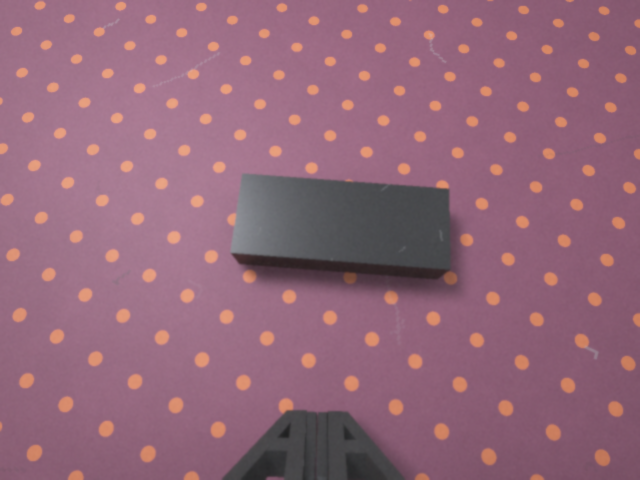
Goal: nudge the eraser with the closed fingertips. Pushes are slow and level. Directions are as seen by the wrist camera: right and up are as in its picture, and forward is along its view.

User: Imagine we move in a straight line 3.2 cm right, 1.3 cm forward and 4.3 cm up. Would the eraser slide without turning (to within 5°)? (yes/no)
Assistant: no

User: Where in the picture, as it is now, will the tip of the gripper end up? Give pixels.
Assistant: (440, 232)

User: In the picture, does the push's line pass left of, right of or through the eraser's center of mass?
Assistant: Right of it

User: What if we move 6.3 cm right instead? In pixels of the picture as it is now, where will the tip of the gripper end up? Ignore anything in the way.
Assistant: (593, 418)
